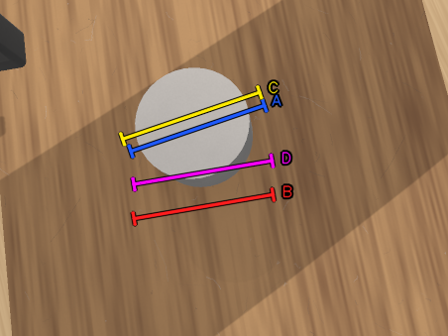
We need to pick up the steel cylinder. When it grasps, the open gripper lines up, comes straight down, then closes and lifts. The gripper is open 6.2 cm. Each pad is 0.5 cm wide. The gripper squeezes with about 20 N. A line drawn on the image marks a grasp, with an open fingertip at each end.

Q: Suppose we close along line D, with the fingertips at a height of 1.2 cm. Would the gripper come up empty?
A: Yes
